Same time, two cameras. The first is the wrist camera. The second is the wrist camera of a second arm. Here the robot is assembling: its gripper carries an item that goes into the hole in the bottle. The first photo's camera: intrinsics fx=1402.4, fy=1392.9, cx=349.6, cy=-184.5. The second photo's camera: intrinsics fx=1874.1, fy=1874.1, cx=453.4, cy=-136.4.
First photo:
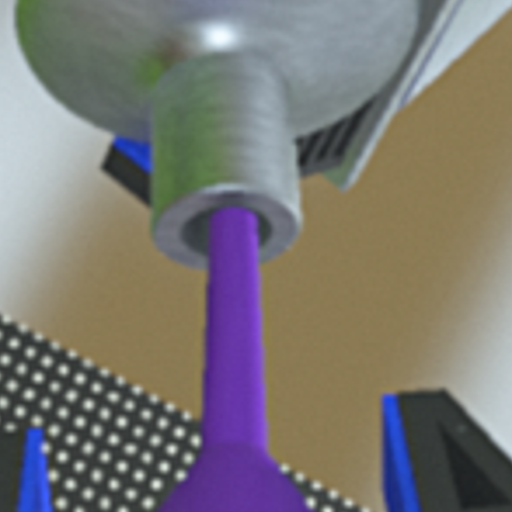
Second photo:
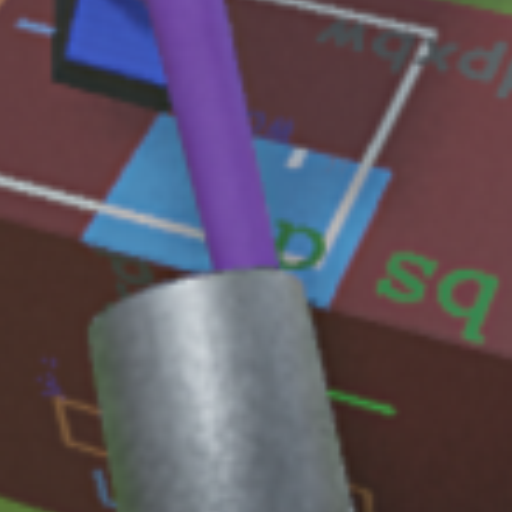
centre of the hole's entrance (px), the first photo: [226, 232]
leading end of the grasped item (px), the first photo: [232, 221]
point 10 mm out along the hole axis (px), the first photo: [229, 318]
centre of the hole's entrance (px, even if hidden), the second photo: [195, 305]
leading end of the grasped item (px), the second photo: [248, 278]
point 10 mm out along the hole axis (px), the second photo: [171, 179]
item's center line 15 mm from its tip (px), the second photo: [207, 98]
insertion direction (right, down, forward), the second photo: [0.25, 0.86, -0.46]
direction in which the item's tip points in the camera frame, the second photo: [0.27, 0.84, -0.47]
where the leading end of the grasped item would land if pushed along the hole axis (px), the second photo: [252, 296]
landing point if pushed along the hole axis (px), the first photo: [232, 209]

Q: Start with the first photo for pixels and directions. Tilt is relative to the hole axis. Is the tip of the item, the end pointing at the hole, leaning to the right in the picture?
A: Yes

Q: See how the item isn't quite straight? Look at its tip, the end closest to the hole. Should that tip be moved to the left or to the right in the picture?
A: Left

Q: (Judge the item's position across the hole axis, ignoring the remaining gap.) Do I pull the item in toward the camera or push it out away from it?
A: Push it out away from the camera, 4.3 mm.

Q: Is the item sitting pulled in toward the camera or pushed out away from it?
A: Pulled in toward the camera, 4.3 mm.

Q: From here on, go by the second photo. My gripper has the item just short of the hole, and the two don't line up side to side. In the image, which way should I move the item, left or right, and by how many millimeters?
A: Left, 4.2 mm
